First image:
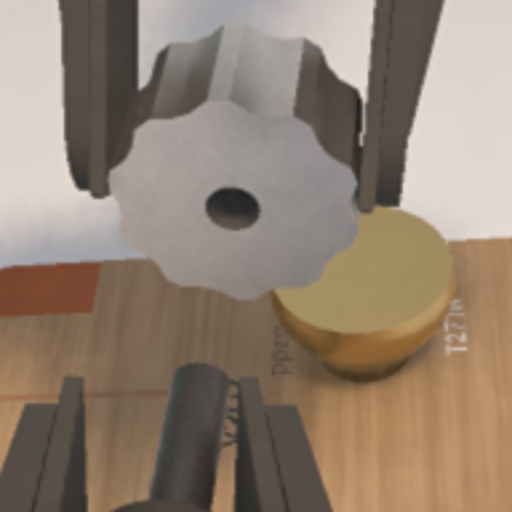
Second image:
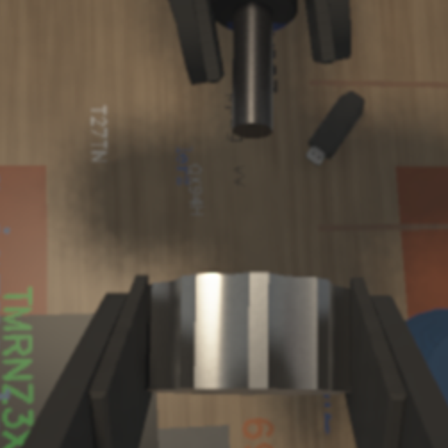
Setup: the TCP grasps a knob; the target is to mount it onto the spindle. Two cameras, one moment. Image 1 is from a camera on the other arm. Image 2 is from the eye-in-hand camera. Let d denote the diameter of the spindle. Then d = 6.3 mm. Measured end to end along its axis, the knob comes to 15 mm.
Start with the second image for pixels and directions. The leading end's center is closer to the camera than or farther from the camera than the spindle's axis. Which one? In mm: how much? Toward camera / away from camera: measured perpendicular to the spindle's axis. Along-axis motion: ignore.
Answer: 1.7 mm closer

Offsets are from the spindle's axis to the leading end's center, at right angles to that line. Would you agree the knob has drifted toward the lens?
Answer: Yes

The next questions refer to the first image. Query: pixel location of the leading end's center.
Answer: (232, 209)

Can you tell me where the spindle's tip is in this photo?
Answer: (201, 382)

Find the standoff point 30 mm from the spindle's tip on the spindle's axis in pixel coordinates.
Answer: (235, 196)

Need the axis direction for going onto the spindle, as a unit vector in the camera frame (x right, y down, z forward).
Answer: [-0.14, 0.80, -0.59]

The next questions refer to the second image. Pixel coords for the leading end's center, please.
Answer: (249, 292)

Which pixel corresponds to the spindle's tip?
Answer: (252, 131)

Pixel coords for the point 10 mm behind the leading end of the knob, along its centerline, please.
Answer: (248, 359)

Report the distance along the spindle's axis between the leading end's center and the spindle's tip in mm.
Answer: 25.7 mm

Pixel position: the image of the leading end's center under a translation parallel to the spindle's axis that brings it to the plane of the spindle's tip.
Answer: (250, 126)

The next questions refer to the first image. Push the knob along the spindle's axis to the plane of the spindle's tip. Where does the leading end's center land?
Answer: (203, 372)
